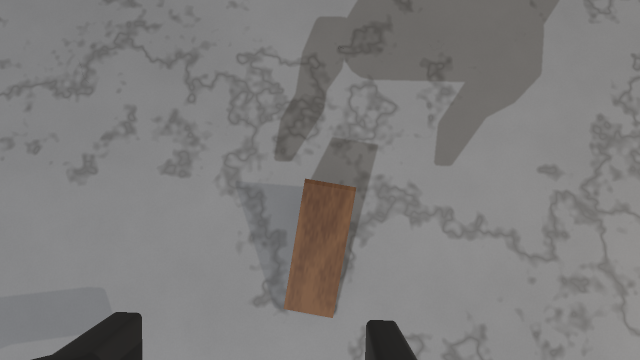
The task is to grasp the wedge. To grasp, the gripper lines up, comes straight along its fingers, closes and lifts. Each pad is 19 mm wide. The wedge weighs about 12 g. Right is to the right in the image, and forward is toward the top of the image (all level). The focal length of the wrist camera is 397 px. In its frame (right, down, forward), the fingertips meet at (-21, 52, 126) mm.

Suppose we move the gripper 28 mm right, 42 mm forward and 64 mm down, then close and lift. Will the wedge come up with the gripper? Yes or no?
Yes

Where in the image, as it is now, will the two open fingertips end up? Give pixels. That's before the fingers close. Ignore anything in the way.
(262, 225) and (405, 229)

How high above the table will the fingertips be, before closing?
9 mm
